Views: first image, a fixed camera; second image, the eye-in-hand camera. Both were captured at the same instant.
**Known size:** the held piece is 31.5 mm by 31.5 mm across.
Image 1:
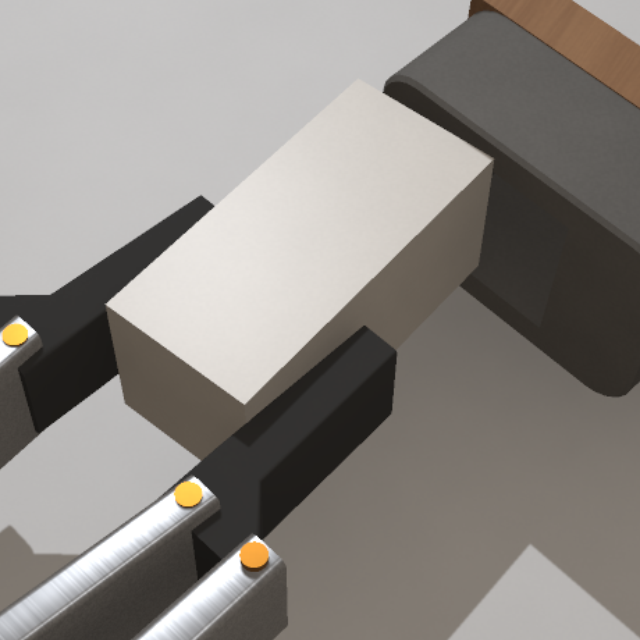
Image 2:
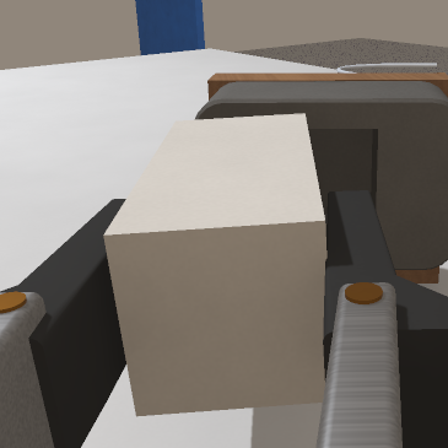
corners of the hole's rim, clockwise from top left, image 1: [436, 129], [568, 228], [539, 328], [420, 234]
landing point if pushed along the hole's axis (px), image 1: [425, 169]
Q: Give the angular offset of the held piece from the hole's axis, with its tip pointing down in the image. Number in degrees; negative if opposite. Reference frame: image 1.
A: -5
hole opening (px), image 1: [489, 231]
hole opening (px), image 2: [313, 189]
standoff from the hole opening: 0.0017 m
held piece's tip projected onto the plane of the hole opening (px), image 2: [247, 176]
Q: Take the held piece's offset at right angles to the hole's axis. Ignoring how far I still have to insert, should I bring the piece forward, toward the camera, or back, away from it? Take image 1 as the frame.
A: I should bring it forward.
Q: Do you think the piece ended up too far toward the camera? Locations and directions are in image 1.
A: No
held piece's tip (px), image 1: [419, 174]
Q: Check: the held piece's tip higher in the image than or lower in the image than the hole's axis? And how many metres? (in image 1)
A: higher, 0.0170 m
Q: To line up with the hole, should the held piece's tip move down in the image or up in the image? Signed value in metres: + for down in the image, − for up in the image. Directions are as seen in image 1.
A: 0.0170
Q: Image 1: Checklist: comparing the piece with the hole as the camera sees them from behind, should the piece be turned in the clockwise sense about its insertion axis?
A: Yes
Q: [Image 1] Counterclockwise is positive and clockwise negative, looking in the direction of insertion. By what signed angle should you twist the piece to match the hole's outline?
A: -2°
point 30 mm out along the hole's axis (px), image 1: [381, 321]
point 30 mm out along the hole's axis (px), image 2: [309, 237]
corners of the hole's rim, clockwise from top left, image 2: [249, 128], [378, 128], [374, 246], [254, 246]
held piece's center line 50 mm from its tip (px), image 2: [233, 268]
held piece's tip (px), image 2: [246, 178]
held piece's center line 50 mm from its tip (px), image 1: [249, 337]
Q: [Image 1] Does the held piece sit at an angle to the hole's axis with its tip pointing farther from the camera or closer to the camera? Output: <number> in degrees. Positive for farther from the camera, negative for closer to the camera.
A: 2
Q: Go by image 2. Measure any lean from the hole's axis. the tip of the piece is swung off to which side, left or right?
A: left
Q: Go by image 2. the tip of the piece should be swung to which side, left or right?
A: right
